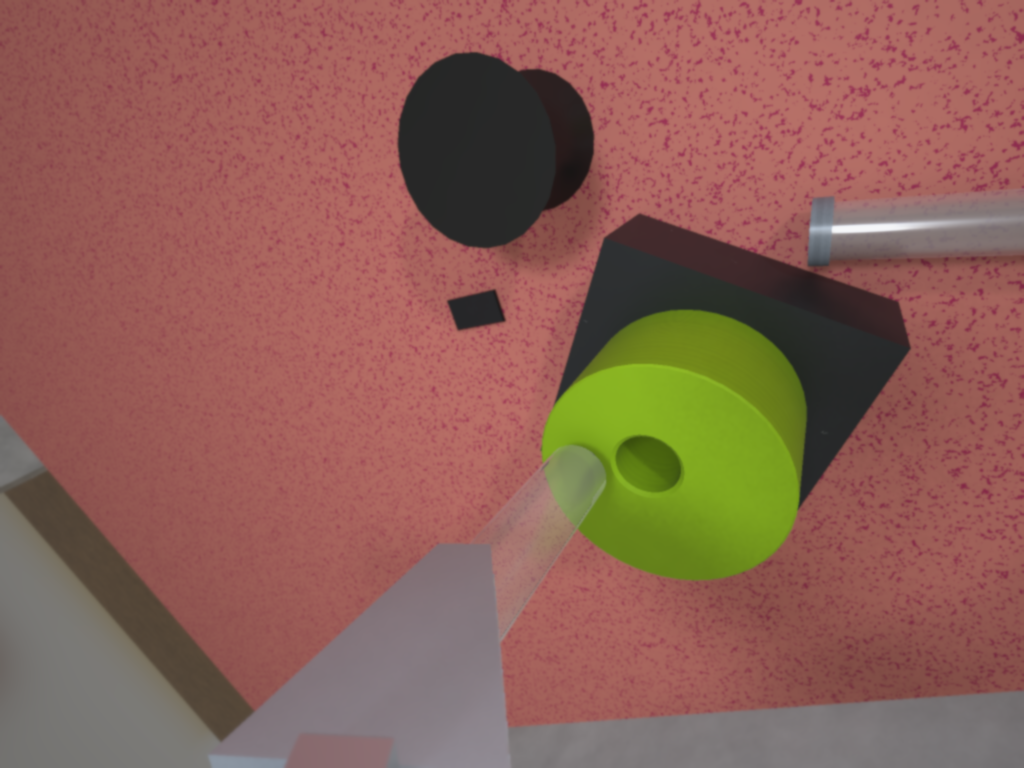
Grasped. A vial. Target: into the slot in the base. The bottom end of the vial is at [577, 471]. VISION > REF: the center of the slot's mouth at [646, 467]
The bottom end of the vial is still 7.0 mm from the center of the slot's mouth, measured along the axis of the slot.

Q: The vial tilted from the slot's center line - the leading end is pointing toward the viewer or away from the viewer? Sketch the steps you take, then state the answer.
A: If it were straight, the vial would be seen about 41° from end-on
It's seen about 36° from end-on
Its tail end leans 41 - 36 = 5° toward the viewer, so its leading end points away from the viewer
Answer: Away
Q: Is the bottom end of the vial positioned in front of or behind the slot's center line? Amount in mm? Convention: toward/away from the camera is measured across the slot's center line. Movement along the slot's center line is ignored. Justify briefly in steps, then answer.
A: Leading end at [577, 471], slot at [646, 467]
Gap along the axis ≈ 7.0 mm
Pushed straight in, it lands at [584, 461]
Its miss has a component of 26.4 px away from the viewer
Scale that way ≈ 2.16 px/mm
Offset = 26.4 / 2.16 = 12.2 mm
Answer: 12.2 mm behind
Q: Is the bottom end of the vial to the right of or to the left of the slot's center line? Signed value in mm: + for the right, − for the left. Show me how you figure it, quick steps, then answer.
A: Leading end at [577, 471], slot at [646, 467]
Gap along the axis ≈ 7.0 mm
Pushed straight in, it lands at [584, 461]
Its miss has a component of 56.4 px to the left
Scale that way ≈ 2.83 px/mm
Offset = 56.4 / 2.83 = 19.9 mm
Answer: -19.9
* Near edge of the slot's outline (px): [660, 443]
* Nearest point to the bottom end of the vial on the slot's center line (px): [640, 478]
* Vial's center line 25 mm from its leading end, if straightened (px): [550, 513]
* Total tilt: 6°
